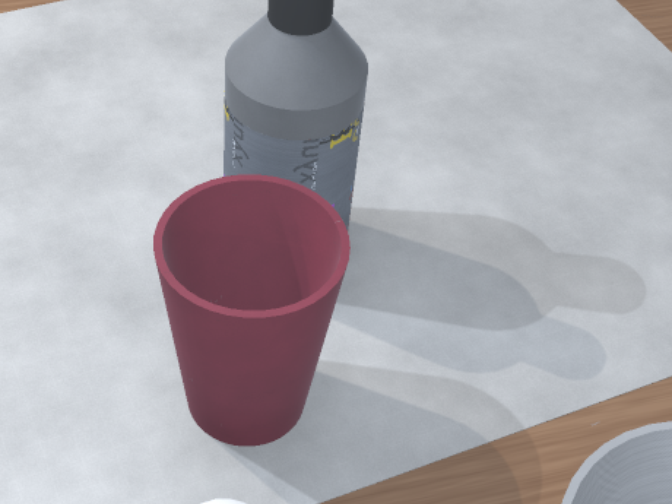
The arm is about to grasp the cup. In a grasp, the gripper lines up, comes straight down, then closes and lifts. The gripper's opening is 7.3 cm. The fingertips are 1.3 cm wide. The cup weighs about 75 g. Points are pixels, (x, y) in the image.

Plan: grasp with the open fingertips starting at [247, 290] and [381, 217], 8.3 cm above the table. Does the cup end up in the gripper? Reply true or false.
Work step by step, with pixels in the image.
Way in: clear.
The fingers overlap it by 2.3 cm from their tips.
Width at the pads: 0.7 cm
Once gripped, the pads press on it head-on.
Weight: about 75 g
Center of mass: [248, 328], 3.6 cm horizontally from the middle of where it's gripped
The pads can hold that.
Answer: true
